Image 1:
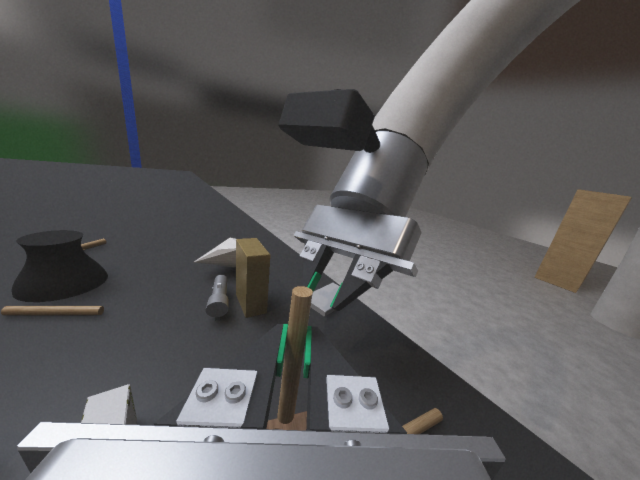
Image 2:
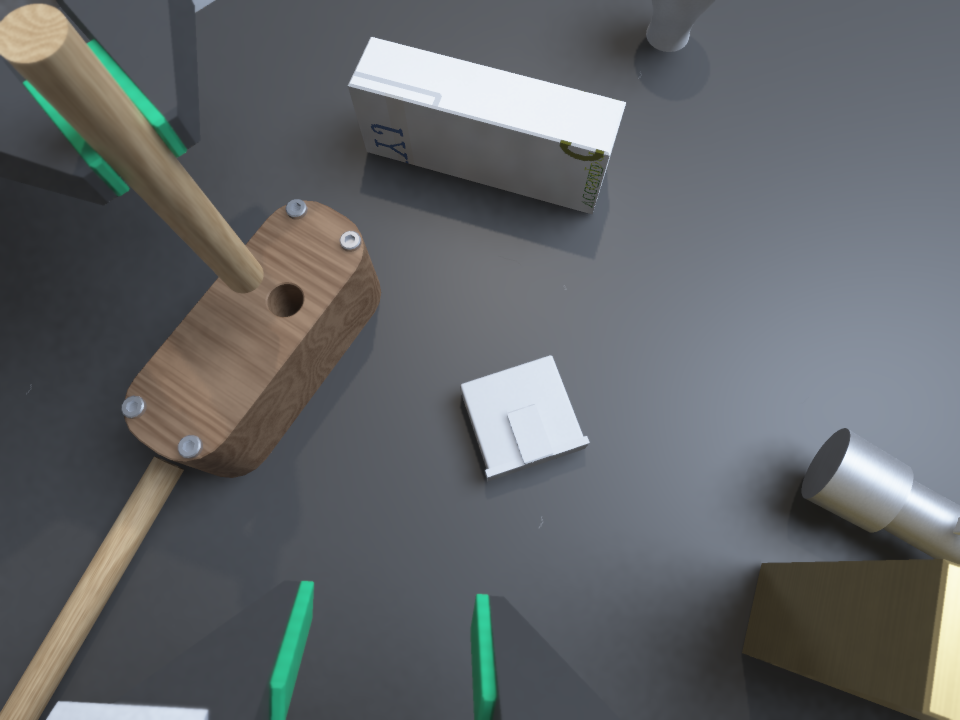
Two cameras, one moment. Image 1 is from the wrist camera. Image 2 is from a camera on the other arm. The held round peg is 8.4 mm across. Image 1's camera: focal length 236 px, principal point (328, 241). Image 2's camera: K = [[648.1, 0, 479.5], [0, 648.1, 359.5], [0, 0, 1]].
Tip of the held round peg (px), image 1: (285, 415)
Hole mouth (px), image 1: (275, 437)
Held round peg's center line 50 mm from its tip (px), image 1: (296, 334)
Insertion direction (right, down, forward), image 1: [-0.14, 0.93, 0.34]
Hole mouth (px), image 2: (285, 299)
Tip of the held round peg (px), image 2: (244, 275)
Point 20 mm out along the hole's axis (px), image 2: (258, 264)
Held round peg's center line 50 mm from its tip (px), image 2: (127, 142)
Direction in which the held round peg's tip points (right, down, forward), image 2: [0.00, 0.27, 0.96]
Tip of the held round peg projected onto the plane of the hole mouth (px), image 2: (271, 307)
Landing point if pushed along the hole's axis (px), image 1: (283, 439)

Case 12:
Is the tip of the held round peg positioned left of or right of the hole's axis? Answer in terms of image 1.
Right

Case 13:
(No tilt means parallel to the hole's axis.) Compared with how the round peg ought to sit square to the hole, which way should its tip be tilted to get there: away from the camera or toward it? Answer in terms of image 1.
Away from the camera

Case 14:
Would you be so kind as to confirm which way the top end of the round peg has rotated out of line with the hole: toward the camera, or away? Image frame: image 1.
Away

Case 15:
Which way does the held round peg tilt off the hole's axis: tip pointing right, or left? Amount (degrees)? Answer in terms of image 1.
Left, 1°

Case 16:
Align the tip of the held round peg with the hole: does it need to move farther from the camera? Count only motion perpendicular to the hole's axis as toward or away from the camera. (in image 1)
Yes

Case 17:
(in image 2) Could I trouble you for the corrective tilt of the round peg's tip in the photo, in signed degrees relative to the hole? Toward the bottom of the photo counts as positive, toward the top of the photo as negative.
+2°

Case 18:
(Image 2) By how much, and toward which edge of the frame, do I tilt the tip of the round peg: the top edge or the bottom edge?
2° toward the bottom edge
